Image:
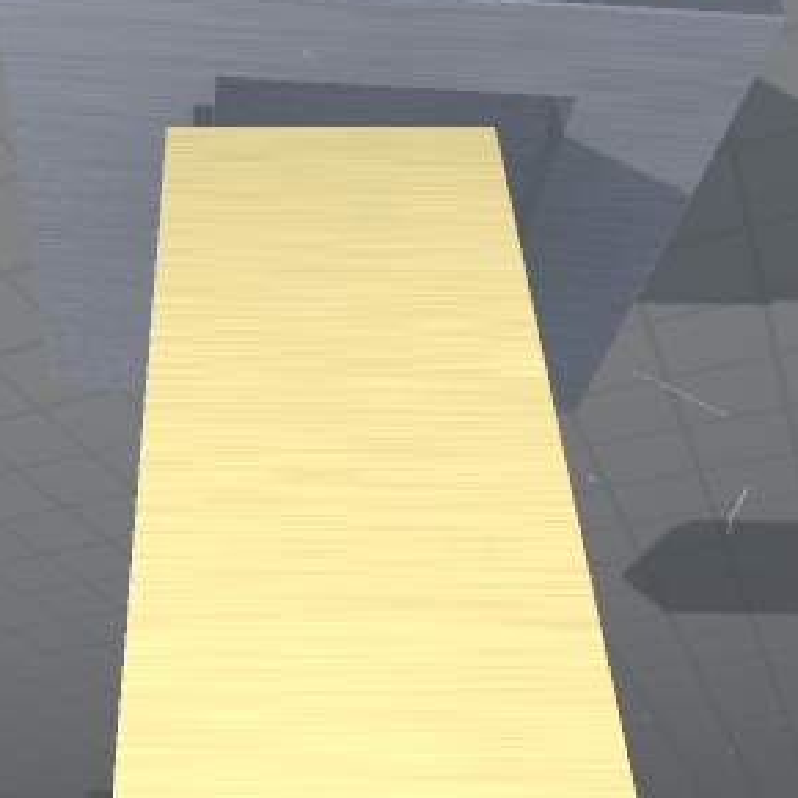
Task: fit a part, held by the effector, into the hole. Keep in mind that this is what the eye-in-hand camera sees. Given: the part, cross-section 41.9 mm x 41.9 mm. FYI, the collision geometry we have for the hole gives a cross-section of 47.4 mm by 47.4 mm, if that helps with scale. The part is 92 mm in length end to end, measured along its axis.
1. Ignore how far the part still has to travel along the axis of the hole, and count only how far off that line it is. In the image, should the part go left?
No

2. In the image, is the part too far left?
Yes

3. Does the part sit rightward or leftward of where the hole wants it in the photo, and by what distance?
Leftward, 7.2 mm

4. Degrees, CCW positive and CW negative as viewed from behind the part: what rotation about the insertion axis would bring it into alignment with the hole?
-3°

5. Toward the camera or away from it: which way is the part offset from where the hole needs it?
Toward

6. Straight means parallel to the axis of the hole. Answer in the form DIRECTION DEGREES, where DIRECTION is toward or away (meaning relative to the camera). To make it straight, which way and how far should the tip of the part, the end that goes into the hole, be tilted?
away 5

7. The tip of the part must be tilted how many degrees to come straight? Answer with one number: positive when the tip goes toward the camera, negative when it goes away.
-5°
